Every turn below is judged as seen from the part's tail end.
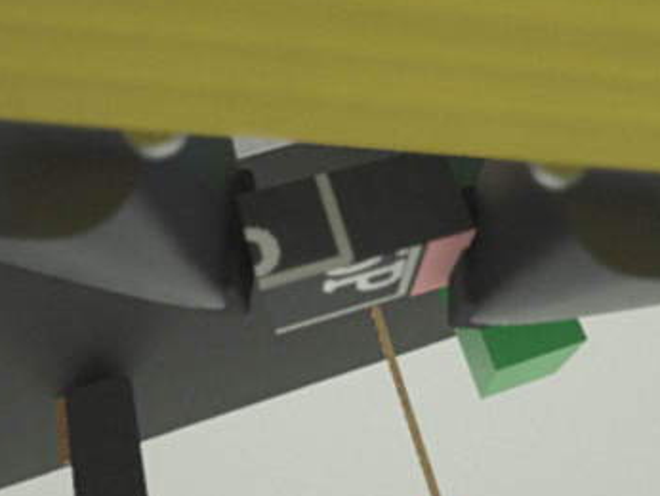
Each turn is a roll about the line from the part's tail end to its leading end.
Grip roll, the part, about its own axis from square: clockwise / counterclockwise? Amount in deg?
21° counterclockwise

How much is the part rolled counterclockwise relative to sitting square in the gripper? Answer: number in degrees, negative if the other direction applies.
21
